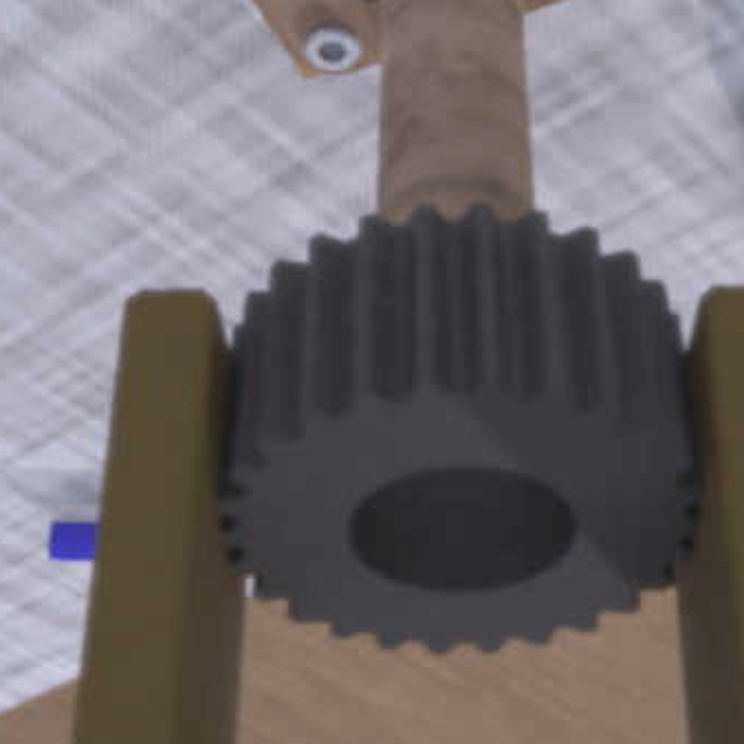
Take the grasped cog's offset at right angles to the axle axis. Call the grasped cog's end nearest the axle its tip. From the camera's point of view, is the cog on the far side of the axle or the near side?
The near side

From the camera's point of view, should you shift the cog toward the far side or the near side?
The far side
